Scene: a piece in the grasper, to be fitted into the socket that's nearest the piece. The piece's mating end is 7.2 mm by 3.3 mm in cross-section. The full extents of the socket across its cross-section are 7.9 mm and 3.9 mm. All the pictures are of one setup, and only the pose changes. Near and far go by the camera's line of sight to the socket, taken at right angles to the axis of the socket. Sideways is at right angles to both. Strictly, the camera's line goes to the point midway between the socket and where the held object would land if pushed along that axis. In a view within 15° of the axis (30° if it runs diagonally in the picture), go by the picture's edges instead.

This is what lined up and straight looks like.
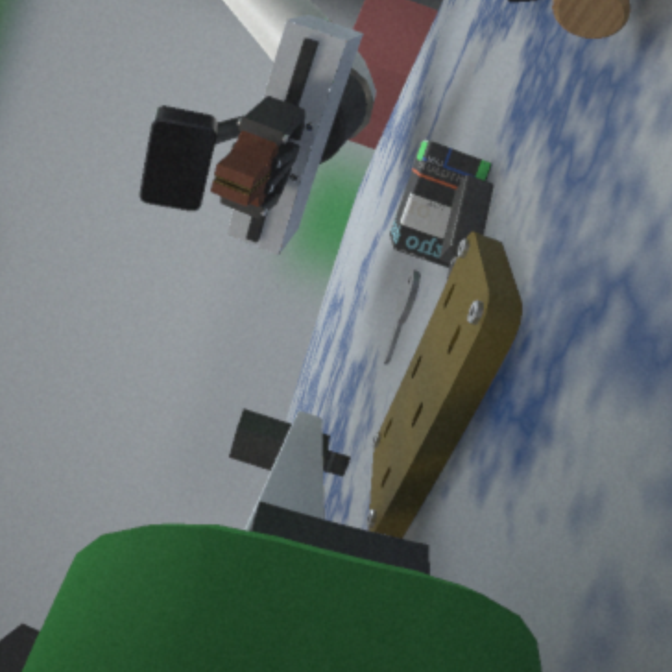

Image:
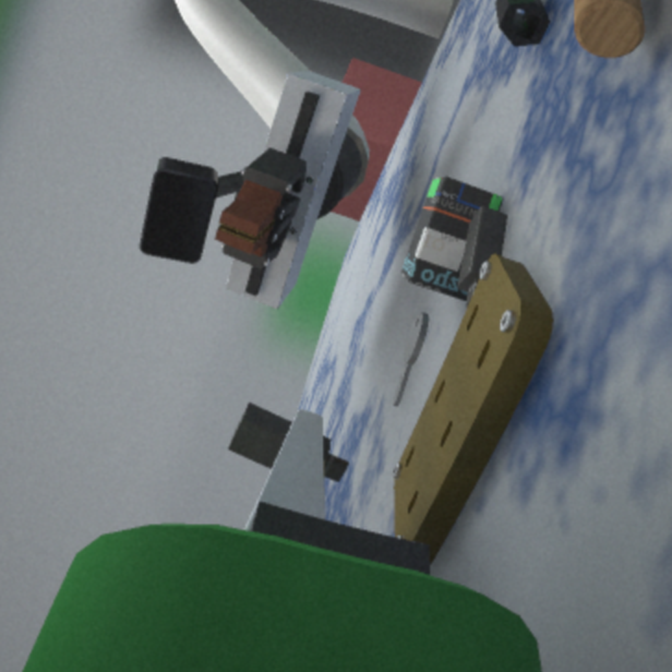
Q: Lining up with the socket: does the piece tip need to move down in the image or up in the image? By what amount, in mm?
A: down, 3.2 mm

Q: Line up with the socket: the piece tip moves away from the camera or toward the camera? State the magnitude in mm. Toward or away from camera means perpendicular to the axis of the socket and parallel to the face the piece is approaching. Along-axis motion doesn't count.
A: toward, 4.4 mm

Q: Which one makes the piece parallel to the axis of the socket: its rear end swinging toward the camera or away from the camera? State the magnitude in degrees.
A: away, 4.5°
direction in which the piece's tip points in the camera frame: [0.88, 0.45, 0.15]
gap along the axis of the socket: 19.9 mm

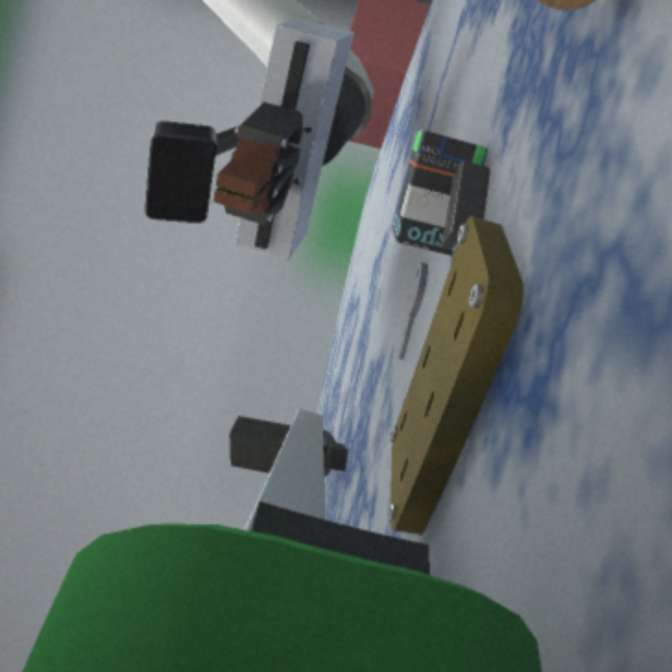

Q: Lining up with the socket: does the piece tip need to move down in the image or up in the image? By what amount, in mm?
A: up, 0.3 mm

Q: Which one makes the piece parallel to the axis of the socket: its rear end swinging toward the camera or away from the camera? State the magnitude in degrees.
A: toward, 9.5°
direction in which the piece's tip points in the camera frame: [0.99, 0.13, -0.02]
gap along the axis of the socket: 15.9 mm
